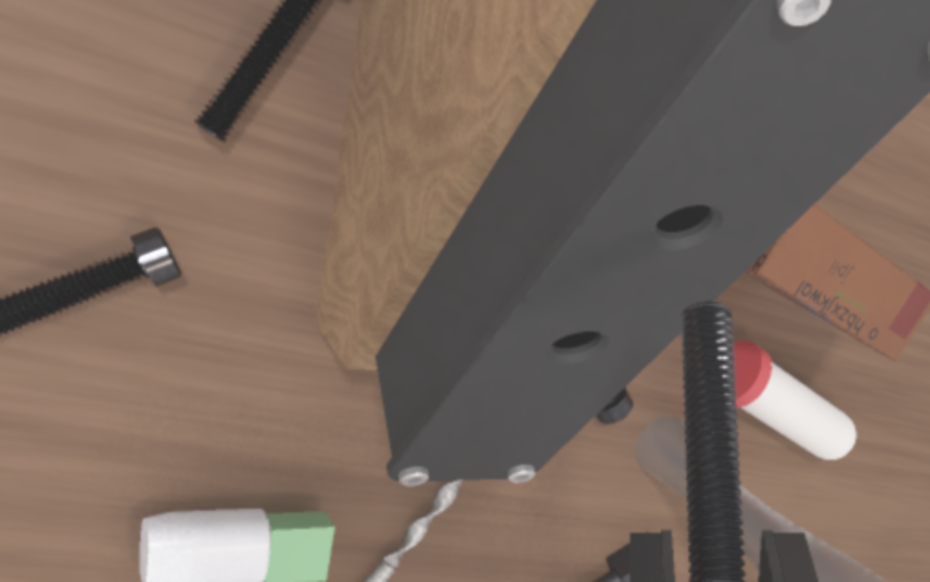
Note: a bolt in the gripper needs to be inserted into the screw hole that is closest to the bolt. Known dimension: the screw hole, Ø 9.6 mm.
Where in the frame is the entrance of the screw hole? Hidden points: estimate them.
(686,228)
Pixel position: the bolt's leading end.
(706,313)
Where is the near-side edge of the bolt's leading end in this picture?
(703,300)
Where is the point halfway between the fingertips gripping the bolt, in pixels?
(715,559)
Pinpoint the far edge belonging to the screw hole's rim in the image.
(690,242)
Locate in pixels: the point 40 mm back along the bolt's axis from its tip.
(716,565)
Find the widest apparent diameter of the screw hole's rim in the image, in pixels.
60 px
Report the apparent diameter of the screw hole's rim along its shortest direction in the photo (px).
31 px
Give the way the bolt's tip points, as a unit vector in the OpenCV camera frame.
[0.00, -0.90, 0.43]
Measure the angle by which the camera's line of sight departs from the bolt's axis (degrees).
59.1°
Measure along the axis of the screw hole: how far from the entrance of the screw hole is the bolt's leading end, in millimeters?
17 mm
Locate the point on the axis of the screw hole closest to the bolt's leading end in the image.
(714,316)
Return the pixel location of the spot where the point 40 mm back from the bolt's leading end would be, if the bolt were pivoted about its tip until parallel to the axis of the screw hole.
(784,561)
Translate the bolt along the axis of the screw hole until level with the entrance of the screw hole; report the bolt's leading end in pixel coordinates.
(679,224)
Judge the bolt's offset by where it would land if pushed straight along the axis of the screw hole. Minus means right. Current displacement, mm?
1 mm
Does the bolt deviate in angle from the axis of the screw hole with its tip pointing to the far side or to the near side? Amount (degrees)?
far side, 5.2°
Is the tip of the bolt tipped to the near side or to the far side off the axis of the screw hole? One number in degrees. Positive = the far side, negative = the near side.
5.2
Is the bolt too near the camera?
Yes
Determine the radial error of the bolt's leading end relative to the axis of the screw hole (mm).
2 mm
